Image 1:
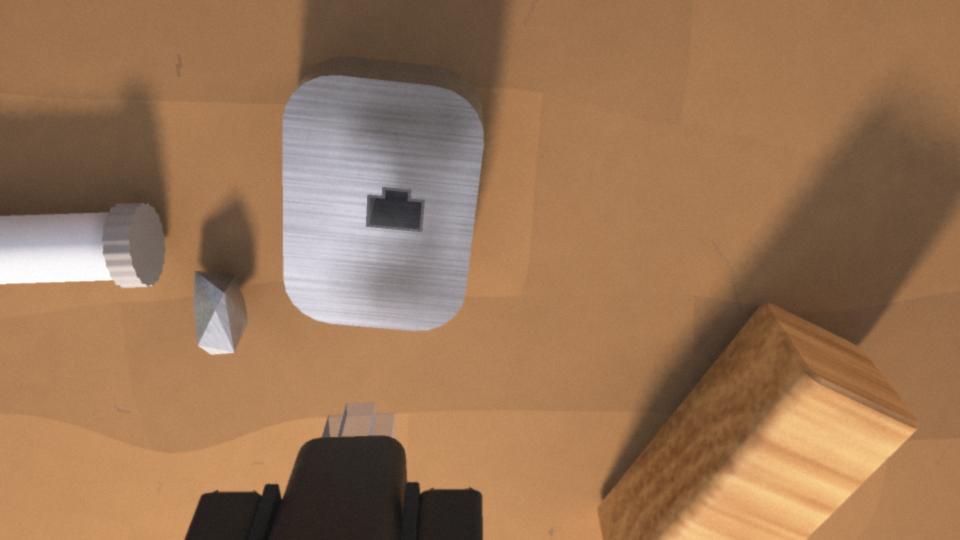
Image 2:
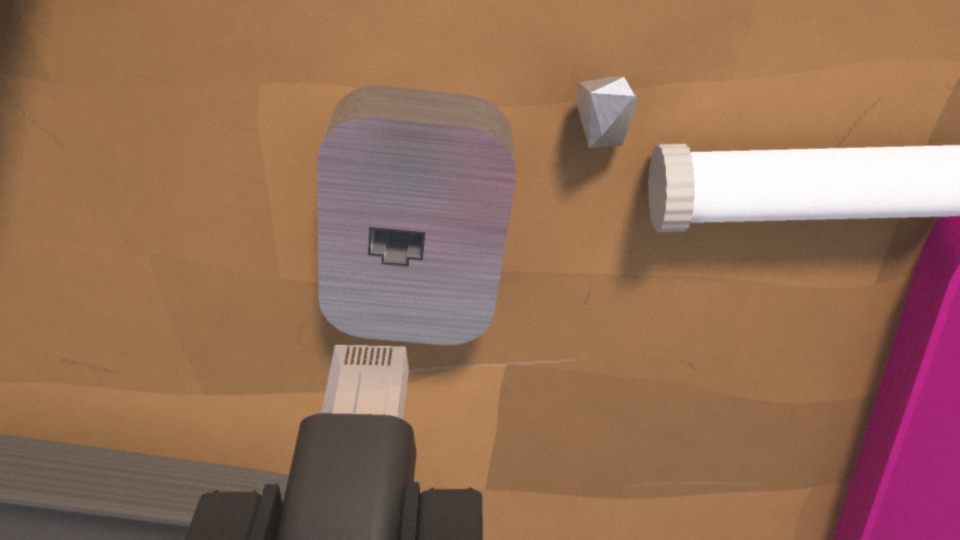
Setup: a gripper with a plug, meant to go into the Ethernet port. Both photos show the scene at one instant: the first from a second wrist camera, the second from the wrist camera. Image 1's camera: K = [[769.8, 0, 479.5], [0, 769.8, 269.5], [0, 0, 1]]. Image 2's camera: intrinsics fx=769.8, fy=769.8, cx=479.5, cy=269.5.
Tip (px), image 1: (362, 429)
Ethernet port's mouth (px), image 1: (395, 213)
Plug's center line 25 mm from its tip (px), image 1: (346, 511)
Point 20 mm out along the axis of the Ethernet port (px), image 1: (387, 252)
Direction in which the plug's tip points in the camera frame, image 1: [-0.05, -0.28, 0.96]
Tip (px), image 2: (372, 356)
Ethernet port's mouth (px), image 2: (396, 243)
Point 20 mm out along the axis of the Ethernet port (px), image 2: (388, 295)
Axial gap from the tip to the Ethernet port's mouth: 57 mm
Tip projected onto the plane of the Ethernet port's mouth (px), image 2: (400, 184)
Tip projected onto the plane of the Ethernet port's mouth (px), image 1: (390, 274)
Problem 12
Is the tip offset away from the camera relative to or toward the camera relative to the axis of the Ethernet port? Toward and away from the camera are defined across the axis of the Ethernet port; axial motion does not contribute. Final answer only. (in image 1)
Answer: Away
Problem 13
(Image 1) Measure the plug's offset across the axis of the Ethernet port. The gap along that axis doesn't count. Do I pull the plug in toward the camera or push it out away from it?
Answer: Pull it in toward the camera, 16 mm.
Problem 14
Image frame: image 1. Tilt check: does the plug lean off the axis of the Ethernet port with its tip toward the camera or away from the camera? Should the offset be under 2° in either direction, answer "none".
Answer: Away
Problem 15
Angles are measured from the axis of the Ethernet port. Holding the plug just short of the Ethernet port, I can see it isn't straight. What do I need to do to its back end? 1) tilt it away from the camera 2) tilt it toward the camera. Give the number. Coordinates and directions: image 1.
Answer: 1
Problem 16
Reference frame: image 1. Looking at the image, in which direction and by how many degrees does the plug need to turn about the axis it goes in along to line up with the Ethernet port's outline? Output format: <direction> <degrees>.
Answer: clockwise 7
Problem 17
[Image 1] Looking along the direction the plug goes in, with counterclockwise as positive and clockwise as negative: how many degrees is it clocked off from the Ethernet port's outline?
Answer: 7°
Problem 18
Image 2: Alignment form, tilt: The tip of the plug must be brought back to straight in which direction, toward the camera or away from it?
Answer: The tip must be brought back 12° away from the camera.
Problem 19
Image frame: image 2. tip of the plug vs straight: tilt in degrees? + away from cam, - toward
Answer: -12°
